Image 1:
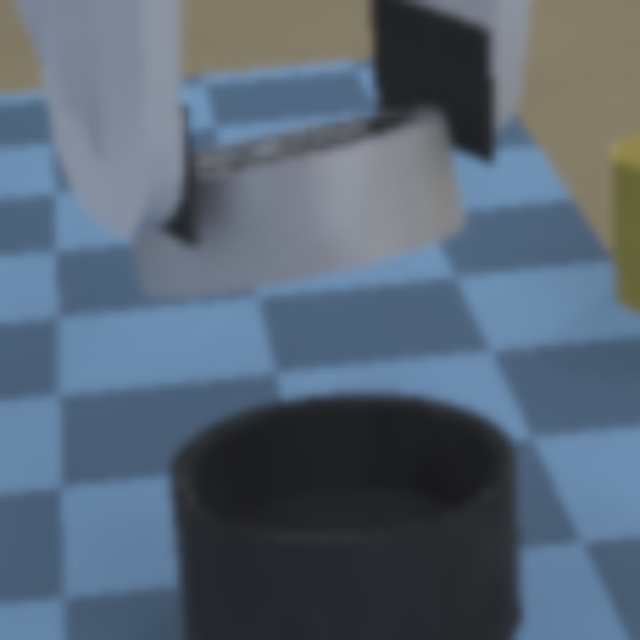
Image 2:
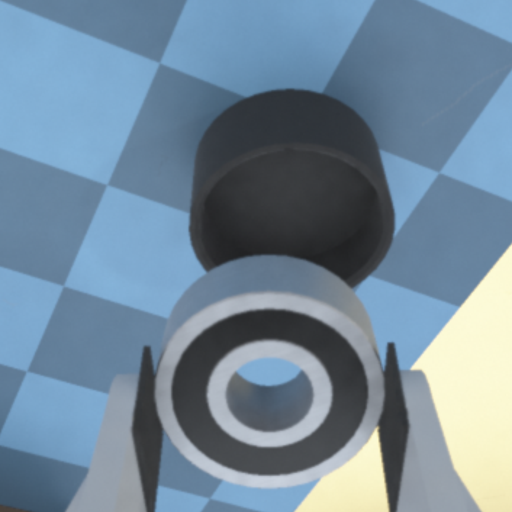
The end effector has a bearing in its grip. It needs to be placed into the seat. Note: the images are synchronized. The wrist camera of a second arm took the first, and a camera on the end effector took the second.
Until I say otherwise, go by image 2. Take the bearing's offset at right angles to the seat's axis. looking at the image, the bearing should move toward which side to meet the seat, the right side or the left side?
the right side
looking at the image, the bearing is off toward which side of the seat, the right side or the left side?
the left side
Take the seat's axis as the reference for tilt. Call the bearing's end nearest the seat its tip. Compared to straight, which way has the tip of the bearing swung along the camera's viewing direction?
Away from the camera
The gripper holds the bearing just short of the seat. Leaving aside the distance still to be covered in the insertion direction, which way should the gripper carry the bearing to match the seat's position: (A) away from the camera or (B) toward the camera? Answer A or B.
B
